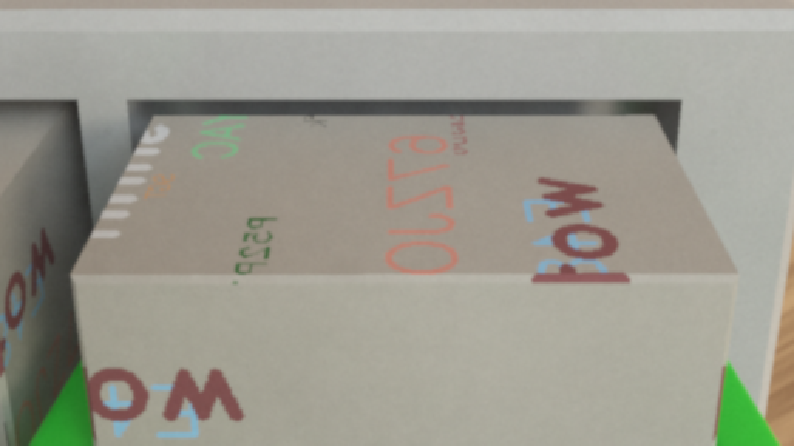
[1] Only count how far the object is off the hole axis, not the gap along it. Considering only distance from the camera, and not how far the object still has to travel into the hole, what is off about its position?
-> It is too close to the camera
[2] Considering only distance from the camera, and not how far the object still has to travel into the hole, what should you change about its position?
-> Move it farther from the camera
